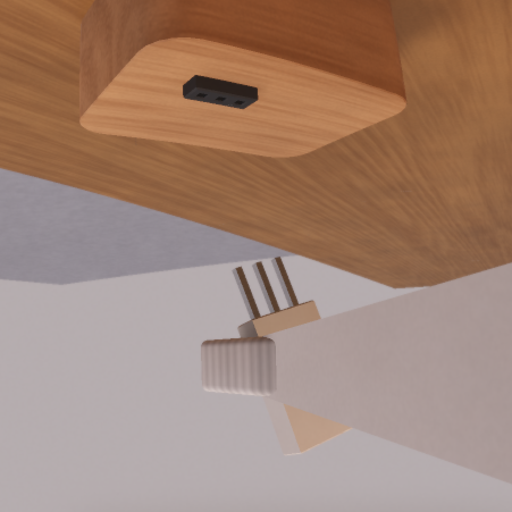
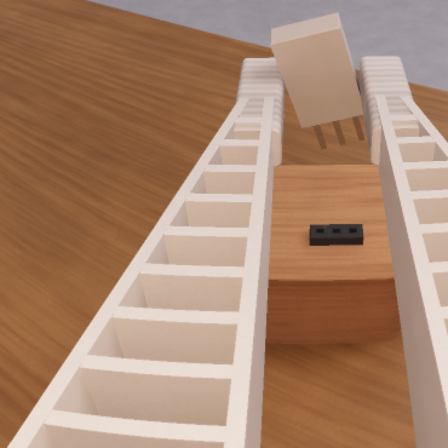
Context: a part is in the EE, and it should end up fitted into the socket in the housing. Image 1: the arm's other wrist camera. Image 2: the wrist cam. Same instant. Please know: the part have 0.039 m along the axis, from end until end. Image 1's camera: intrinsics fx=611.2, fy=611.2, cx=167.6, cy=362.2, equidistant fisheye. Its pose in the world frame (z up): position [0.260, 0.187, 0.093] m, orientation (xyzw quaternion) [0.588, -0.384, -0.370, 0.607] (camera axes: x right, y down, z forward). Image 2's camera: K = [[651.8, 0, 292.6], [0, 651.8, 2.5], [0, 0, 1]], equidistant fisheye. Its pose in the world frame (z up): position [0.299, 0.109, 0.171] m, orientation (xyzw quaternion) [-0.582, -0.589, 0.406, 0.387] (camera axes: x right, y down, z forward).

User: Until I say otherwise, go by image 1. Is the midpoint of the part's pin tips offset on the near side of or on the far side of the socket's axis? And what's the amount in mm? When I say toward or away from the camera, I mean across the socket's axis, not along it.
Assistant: near side, 10.0 mm
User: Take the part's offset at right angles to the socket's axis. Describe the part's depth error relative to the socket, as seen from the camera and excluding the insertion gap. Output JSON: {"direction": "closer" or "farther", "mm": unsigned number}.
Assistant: {"direction": "closer", "mm": 10.0}
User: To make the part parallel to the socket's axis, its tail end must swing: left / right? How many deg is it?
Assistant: left, 18.7°
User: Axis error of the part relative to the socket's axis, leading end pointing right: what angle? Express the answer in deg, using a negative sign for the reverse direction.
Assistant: -18.7
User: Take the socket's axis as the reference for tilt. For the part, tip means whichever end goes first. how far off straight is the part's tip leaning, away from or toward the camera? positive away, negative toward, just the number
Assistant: +2.0°
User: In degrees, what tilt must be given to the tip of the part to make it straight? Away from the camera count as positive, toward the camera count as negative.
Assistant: -2.0°
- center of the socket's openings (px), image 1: [221, 99]
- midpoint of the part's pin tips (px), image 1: [256, 263]
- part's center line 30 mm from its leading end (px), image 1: [308, 401]
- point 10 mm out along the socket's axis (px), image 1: [223, 138]
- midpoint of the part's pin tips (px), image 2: [342, 142]
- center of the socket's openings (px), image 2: [336, 230]
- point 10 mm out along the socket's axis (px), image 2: [337, 205]
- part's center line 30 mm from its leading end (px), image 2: [313, 56]
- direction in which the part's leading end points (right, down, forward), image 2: [0.27, 0.80, 0.53]
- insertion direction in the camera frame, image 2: [0.02, 0.93, 0.37]
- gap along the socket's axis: 41.0 mm
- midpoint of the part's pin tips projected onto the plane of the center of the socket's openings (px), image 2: [339, 255]
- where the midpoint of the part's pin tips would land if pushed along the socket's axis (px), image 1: [245, 80]
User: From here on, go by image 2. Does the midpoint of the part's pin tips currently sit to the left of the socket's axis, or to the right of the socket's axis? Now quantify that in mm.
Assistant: right, 1.2 mm
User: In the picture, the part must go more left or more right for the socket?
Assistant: More left
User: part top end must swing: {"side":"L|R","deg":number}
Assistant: {"side":"R","deg":14.0}
